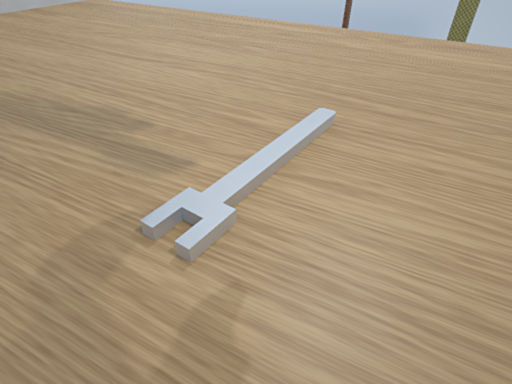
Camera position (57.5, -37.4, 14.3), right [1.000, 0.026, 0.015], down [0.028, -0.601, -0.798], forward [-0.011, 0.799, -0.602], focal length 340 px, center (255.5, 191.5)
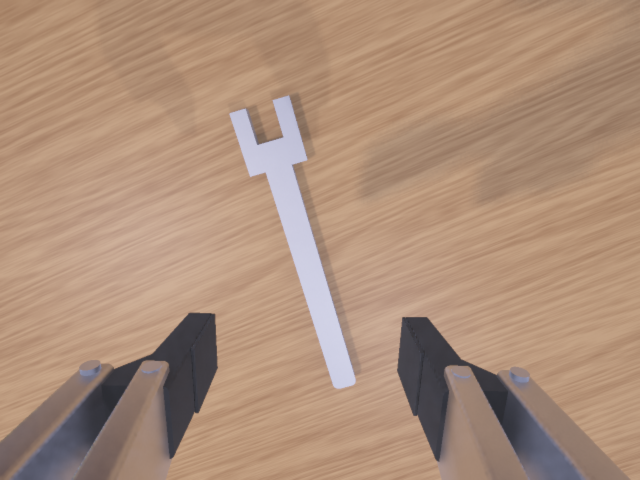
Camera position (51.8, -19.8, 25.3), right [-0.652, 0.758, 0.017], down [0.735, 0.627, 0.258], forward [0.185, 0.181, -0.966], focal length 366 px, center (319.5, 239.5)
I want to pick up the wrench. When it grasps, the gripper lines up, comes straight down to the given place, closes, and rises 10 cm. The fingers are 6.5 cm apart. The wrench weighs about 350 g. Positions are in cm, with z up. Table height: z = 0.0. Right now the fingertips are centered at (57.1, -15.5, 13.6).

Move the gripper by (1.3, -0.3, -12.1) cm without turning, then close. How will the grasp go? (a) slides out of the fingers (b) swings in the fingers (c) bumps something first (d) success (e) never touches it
e

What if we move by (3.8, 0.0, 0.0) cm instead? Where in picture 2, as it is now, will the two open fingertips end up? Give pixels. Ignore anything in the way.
(155, 411) and (329, 413)

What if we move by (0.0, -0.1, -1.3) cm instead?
(222, 321) and (389, 324)
